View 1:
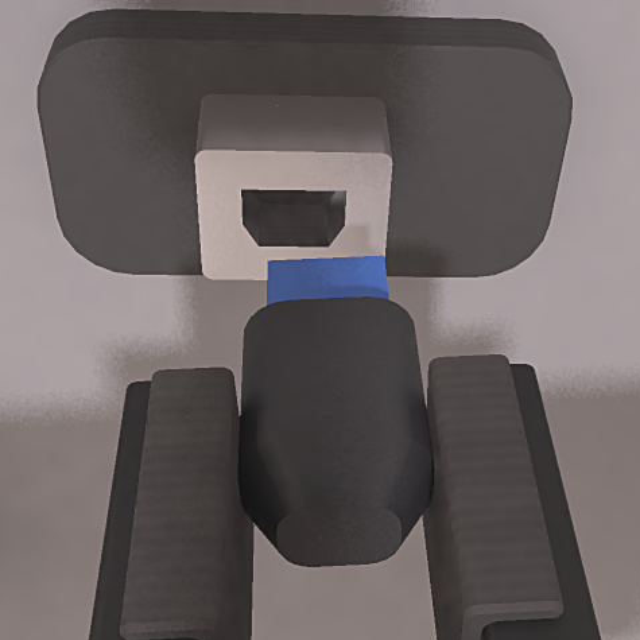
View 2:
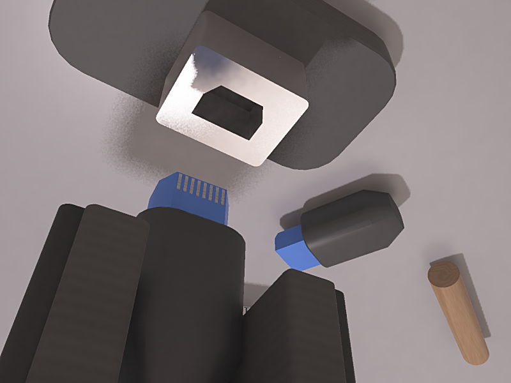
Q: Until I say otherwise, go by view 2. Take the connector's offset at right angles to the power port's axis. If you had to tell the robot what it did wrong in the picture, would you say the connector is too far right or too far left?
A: I'd say it's too far left.
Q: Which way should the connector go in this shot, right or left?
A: It should go right.
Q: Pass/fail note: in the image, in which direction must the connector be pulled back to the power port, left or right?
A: Right
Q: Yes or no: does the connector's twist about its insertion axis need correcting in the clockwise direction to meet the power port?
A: Yes
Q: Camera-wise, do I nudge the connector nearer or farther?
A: nearer
